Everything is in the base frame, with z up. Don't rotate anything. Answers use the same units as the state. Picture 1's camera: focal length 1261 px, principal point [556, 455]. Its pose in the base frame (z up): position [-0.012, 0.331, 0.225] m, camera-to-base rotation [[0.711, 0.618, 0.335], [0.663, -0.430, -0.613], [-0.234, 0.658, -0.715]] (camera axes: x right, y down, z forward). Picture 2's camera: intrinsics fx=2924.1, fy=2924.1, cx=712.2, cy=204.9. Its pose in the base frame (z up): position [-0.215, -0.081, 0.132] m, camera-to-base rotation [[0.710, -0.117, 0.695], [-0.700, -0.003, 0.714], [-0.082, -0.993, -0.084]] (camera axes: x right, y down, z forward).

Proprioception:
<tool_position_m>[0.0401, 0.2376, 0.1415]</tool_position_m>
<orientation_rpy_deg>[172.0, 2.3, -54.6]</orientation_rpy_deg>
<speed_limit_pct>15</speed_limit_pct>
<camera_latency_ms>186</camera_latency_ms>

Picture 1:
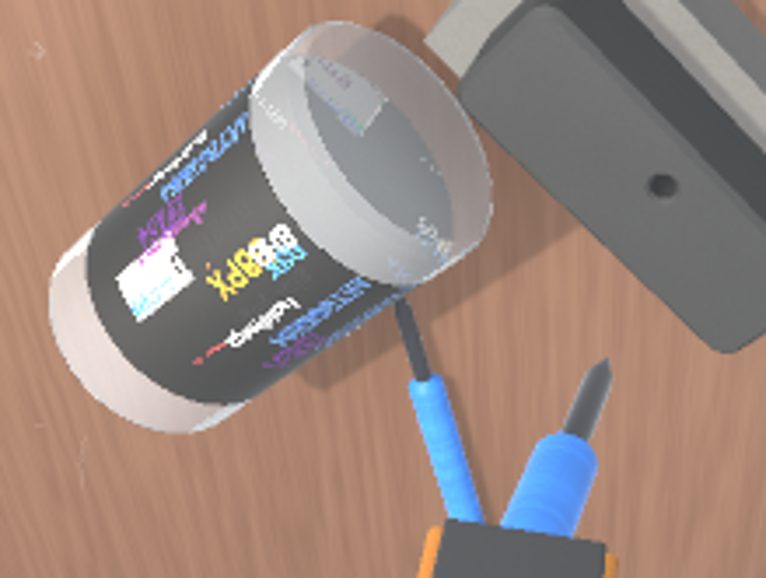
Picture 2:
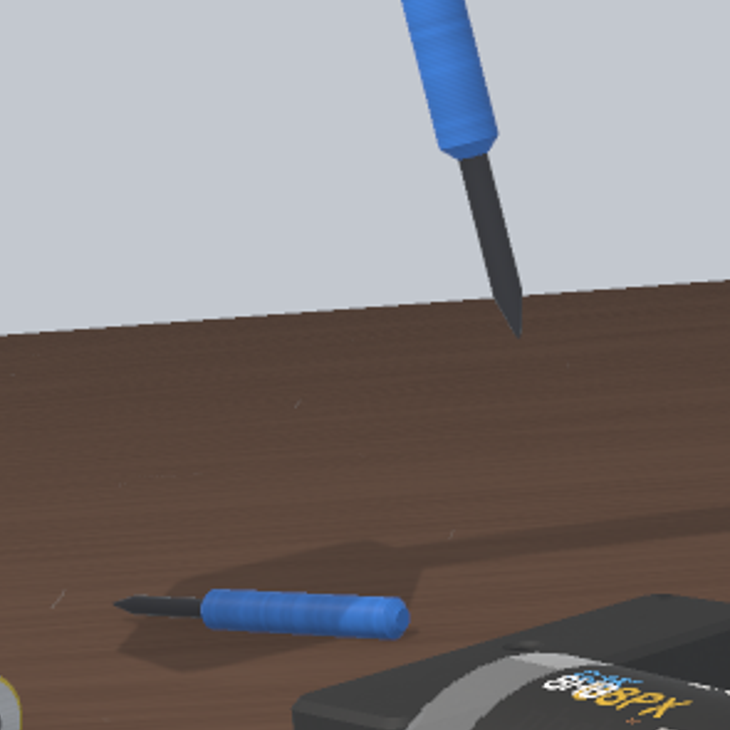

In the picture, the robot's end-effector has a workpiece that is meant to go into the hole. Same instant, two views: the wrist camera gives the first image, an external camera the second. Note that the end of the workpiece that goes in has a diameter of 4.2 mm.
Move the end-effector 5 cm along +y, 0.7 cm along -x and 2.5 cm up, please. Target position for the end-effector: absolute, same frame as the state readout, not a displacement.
[0.0331, 0.2876, 0.1665]
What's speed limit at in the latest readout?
15%
